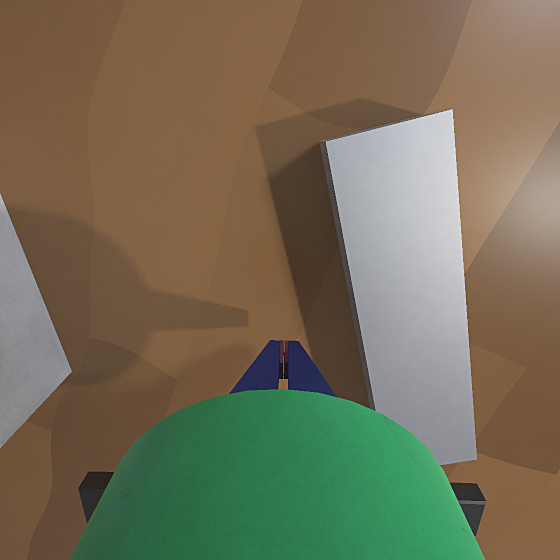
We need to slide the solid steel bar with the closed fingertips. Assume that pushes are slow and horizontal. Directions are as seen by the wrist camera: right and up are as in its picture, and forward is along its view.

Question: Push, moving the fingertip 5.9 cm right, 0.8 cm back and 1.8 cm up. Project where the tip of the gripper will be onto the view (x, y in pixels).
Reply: [422, 310]

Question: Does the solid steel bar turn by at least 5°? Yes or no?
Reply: Yes
